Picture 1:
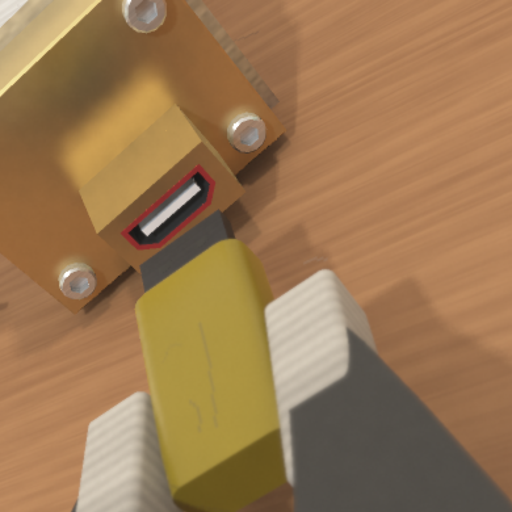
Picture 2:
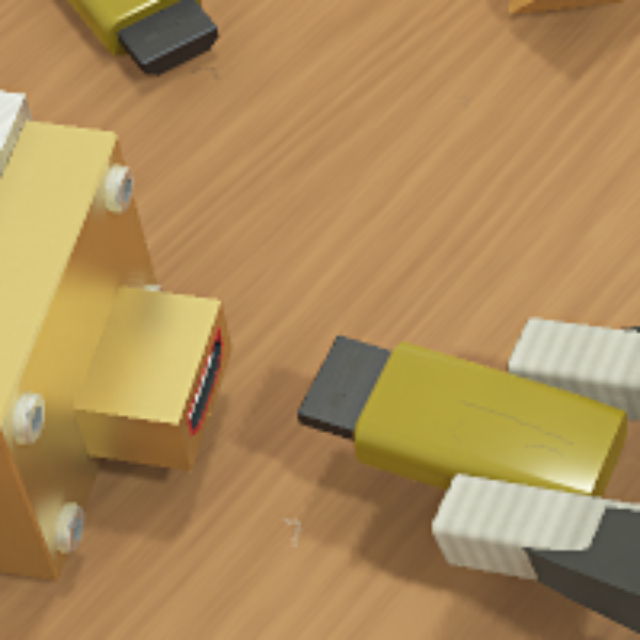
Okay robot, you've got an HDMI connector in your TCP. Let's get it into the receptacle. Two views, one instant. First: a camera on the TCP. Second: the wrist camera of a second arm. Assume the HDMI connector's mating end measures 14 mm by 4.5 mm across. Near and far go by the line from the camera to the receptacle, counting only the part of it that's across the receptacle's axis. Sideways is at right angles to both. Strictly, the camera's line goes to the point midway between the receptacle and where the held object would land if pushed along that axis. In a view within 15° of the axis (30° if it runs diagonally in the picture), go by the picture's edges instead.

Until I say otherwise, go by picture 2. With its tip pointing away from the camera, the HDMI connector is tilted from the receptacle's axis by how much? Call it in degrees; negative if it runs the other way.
4

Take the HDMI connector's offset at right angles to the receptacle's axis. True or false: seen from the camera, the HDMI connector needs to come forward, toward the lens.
False

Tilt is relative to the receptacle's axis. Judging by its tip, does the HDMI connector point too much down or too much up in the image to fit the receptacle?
up

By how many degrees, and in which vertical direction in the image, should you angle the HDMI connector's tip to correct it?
9° down
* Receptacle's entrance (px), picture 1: (172, 212)
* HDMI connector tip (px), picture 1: (187, 246)
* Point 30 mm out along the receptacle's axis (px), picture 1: (231, 316)
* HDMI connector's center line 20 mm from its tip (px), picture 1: (212, 341)
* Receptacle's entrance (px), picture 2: (206, 385)
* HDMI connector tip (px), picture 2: (318, 382)
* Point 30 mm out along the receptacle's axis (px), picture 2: (413, 416)
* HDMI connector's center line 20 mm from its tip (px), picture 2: (451, 423)
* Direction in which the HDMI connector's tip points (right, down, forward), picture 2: [-0.94, -0.27, 0.22]
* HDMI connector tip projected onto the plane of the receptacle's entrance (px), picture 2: (202, 365)
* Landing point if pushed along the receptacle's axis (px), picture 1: (158, 193)
